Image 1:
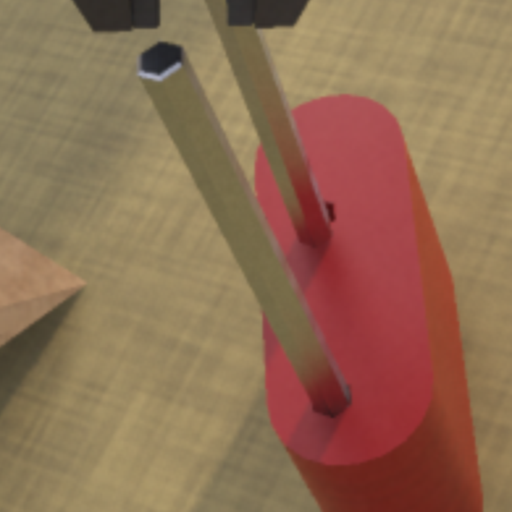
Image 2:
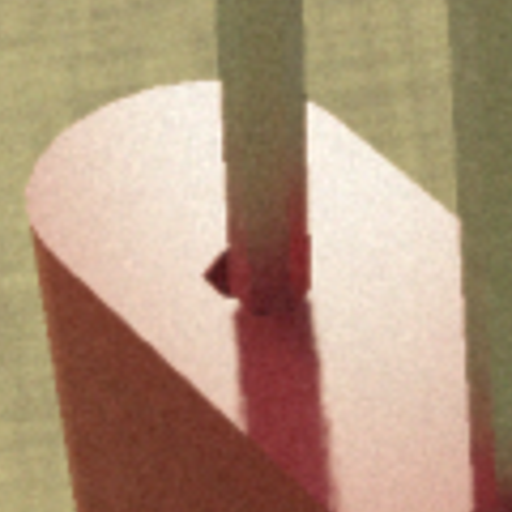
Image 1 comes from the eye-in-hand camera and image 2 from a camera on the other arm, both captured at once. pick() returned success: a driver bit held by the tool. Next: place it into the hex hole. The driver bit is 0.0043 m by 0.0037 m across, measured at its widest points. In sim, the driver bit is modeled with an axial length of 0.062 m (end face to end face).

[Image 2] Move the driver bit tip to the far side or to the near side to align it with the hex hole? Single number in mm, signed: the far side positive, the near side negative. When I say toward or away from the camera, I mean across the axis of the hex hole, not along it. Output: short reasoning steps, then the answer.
Image 2: tip at (270, 295), hex hole at (246, 271)
Image 1: tip at (315, 233), hex hole at (316, 215)
Let g be the gap along the axis, d the offset away from image 2's camera, and s the offset to the right in image 2
s ≈ 1.1 mm
In image 2 it looks -1.4 mm out along the axis: 0.79 g + 0.61 d = -1.4
In image 1 it looks -1.0 mm across the axis (right is positive): 0.7 d + 0.71 s = -1.0
Solving: g = 0.2 mm, d = -2.5 mm
Answer: 2.5

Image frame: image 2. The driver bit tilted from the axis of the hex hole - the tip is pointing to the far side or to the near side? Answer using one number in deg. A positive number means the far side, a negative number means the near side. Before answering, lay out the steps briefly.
Tip at (270, 295)
10 mm back along its center line: (264, 134)
If it were straight, that would be at (255, 136)
The difference has a component of 0.8 px to the far side
At about 11.91 px/mm, that's 0.8 / 11.91 = 0.1 mm
Its top leans asin(0.1 / 10) = 1° that way, so its tip points to the near side
Answer: -1

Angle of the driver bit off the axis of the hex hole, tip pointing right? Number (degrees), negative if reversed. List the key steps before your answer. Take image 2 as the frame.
Tip at (270, 295)
10 mm back along its center line: (264, 134)
If it were straight, that would be at (255, 136)
The difference has a component of 9.4 px right
At about 19.89 px/mm, that's 9.4 / 19.89 = 0.5 mm
Its top leans asin(0.5 / 10) = 3° that way, so its tip points left
Answer: -3
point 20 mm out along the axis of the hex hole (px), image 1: (269, 109)
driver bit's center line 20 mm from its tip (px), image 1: (276, 129)
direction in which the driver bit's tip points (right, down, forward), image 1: [0.27, 0.56, 0.79]
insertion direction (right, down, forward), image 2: [0.14, 0.63, 0.76]
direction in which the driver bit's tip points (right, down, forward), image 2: [0.09, 0.64, 0.76]
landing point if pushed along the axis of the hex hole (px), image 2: (271, 298)
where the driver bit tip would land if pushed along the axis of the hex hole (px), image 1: (316, 234)

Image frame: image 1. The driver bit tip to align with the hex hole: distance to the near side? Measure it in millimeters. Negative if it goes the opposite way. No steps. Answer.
-2.6

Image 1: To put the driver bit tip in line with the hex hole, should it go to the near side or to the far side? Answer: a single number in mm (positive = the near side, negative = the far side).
-2.6

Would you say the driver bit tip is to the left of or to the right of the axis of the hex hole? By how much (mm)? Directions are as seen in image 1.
1.0 mm left

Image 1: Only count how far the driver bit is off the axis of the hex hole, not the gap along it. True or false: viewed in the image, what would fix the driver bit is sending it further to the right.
True
